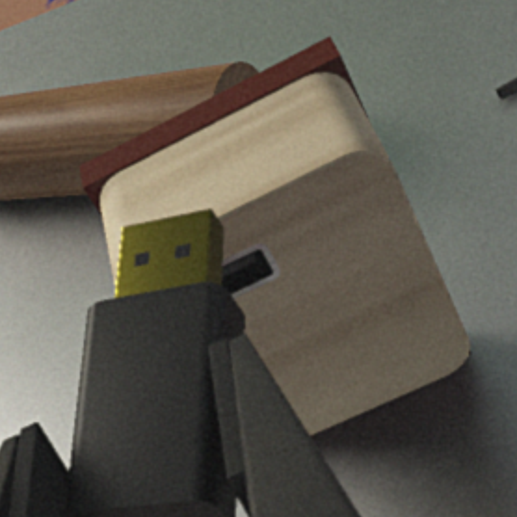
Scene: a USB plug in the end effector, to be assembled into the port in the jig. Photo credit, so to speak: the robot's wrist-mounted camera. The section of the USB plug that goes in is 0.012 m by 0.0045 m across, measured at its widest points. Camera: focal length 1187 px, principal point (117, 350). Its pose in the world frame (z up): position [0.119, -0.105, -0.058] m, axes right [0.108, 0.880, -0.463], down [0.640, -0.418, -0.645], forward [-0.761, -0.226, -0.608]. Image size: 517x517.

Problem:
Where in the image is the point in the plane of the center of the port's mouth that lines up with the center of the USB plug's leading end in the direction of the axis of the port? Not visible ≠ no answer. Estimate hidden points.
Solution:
(162, 184)
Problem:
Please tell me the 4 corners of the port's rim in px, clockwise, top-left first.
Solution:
(177, 287), (260, 247), (275, 273), (193, 312)
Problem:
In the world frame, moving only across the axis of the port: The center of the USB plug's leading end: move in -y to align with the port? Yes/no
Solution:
No
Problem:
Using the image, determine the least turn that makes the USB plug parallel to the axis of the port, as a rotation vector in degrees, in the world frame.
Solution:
[0, -13, 19]
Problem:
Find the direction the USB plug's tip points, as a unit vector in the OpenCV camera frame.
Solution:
[0.09, -0.87, 0.49]
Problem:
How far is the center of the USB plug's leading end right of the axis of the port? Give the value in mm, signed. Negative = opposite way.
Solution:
-4.7
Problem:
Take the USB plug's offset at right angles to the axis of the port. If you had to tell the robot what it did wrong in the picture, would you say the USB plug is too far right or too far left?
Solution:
I'd say it's too far left.
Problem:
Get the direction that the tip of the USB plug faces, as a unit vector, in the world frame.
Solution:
[-0.92, 0.33, 0.22]
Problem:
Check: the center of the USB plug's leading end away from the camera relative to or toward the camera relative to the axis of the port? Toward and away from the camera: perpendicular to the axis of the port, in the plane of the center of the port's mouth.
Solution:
Toward
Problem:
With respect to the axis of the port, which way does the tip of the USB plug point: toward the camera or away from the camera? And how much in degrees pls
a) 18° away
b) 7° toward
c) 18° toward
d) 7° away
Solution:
c
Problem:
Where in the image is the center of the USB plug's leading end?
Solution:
(172, 226)
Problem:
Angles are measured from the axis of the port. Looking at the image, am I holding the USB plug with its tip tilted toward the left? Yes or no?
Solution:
No
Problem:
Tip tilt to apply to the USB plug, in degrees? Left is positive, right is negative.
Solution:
+16°
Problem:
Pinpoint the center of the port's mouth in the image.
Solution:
(226, 280)
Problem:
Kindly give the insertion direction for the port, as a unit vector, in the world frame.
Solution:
[-1.00, 0.00, 0.00]
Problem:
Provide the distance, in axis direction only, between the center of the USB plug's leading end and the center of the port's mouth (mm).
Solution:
9.7 mm
